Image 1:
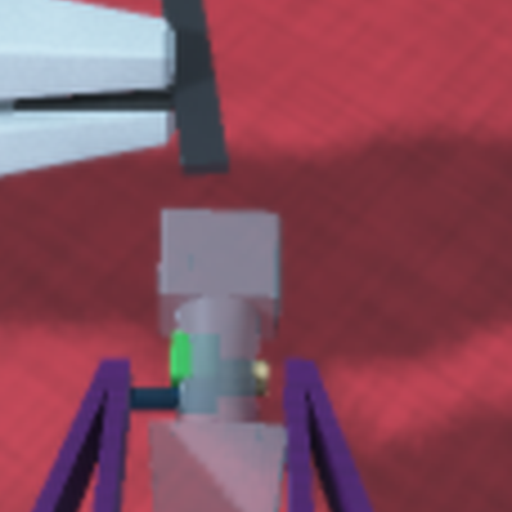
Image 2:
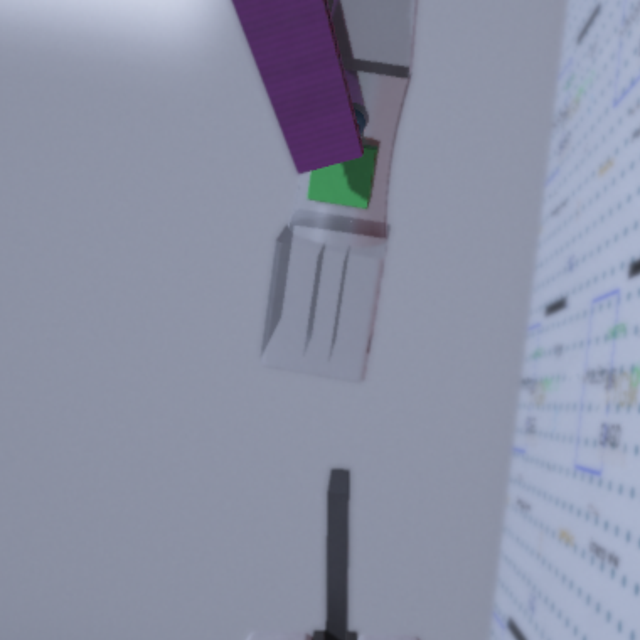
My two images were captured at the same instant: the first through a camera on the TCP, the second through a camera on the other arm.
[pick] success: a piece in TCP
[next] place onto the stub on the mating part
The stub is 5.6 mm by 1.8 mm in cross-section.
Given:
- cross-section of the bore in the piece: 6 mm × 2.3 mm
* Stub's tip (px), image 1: (205, 169)
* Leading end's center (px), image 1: (219, 232)
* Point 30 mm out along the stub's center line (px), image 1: (232, 370)
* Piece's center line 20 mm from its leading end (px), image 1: (217, 390)
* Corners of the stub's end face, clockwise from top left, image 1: (181, 165), (229, 162), (228, 173), (182, 176)
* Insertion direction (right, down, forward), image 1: [-0.08, -0.83, 0.55]
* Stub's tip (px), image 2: (338, 480)
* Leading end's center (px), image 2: (319, 349)
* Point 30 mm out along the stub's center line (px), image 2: (342, 153)
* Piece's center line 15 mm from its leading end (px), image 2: (343, 189)
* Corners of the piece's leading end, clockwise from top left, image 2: (282, 317), (373, 333), (363, 386), (257, 367)
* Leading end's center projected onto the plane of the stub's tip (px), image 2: (318, 477)
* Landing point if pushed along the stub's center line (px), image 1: (209, 157)

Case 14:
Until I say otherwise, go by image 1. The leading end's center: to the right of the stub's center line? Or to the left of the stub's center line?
Right

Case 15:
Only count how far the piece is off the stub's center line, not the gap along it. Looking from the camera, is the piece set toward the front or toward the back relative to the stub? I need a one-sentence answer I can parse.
It is set toward the front.

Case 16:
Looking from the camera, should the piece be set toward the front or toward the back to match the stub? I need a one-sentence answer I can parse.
It should be set toward the back.

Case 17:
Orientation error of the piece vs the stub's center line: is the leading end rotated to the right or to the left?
Right

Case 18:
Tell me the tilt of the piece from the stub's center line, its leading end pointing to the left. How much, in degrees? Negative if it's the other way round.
-7

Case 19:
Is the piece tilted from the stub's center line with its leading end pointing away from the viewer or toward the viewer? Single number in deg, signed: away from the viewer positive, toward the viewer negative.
-7

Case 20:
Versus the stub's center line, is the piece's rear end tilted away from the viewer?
Yes

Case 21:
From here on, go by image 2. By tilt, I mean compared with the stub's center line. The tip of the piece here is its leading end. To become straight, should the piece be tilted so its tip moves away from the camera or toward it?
It should be tilted so its tip moves toward the camera.

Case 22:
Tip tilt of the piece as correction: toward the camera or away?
As correction, the tip should be tilted 7° toward the camera.
